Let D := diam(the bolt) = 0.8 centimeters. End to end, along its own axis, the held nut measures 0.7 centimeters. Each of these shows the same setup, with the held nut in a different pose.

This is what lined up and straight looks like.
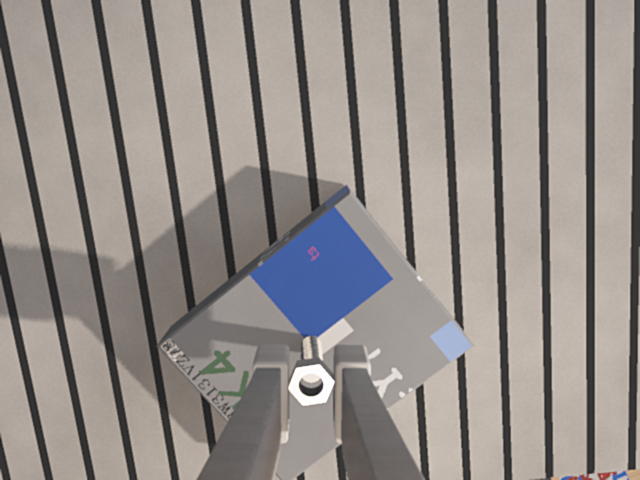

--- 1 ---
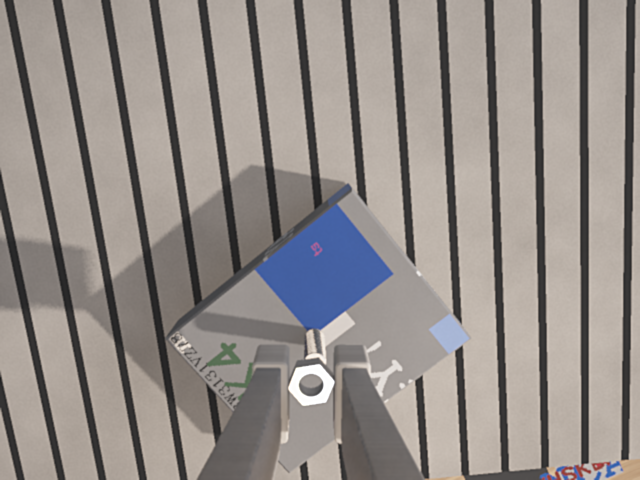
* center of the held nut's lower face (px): [311, 376]
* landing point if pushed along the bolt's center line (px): [311, 363]
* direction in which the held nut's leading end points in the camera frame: [-0.02, -0.19, 0.98]

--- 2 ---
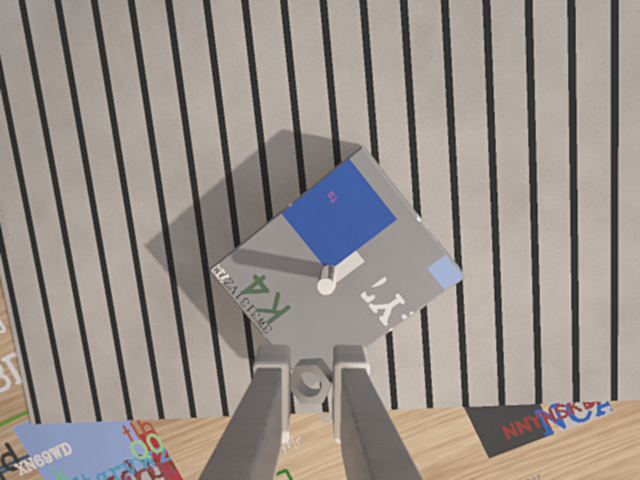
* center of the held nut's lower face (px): [314, 376]
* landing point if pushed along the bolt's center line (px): [328, 320]
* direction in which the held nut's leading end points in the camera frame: [0.25, -0.14, 0.96]

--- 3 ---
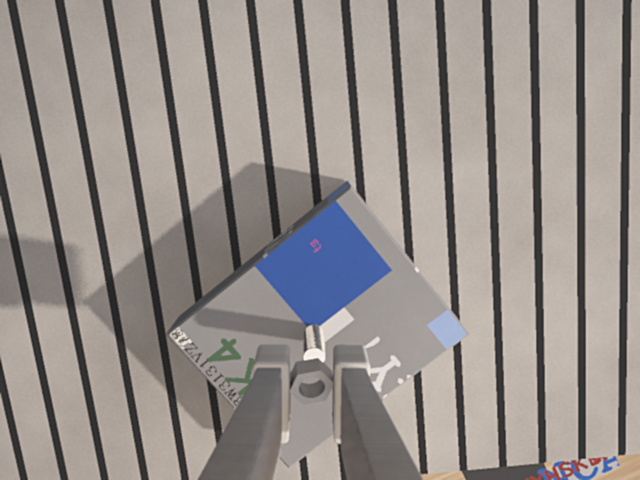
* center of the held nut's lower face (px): [309, 373]
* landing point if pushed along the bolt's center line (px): [310, 357]
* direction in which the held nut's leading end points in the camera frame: [-0.11, -0.45, 0.89]

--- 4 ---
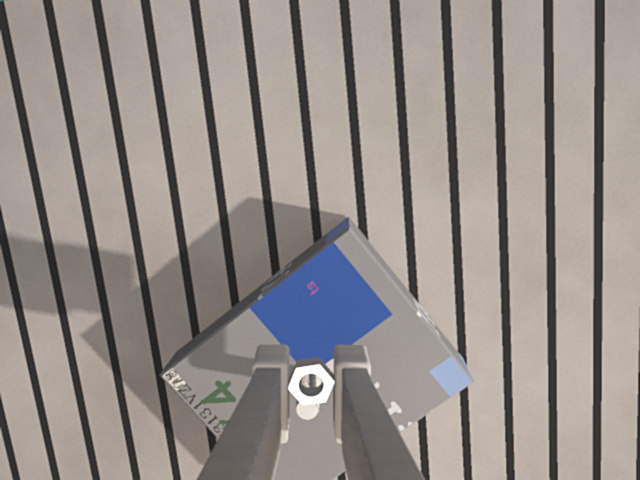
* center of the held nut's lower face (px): [311, 376]
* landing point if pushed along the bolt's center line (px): [311, 373]
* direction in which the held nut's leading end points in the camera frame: [-0.01, -0.19, 0.98]

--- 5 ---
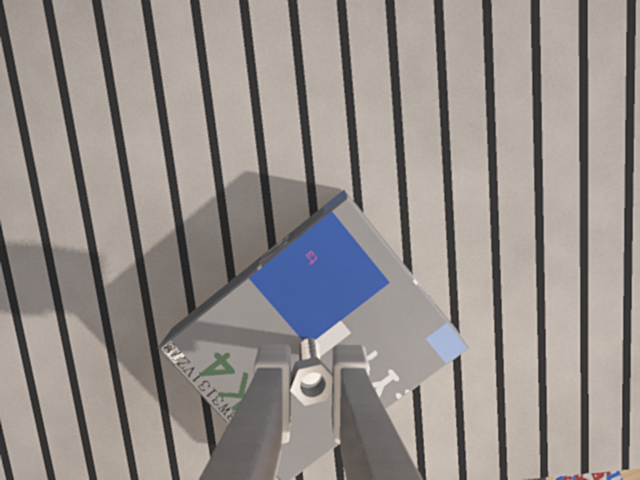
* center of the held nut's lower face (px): [309, 375]
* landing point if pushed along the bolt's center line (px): [309, 367]
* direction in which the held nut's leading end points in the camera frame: [-0.20, -0.20, 0.96]

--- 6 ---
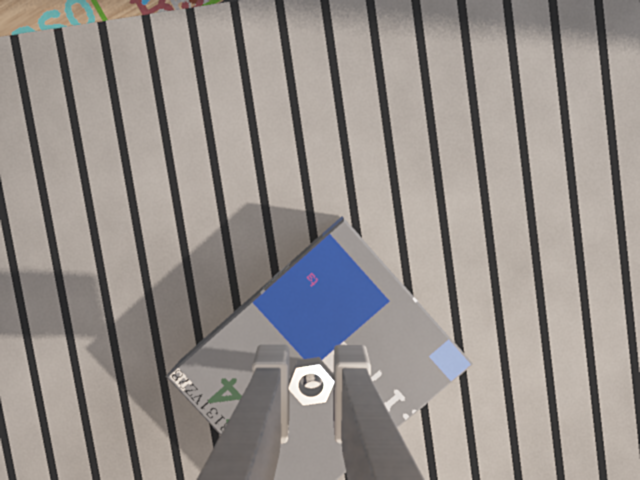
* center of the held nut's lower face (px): [311, 376]
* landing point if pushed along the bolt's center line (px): [311, 367]
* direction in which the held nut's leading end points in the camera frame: [-0.01, -0.19, 0.98]

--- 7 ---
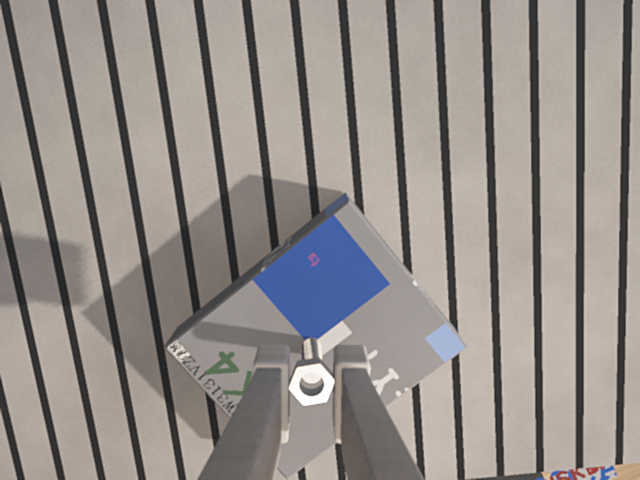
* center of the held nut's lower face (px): [311, 376]
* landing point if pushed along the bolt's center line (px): [311, 361]
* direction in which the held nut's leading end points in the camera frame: [-0.04, -0.14, 0.99]
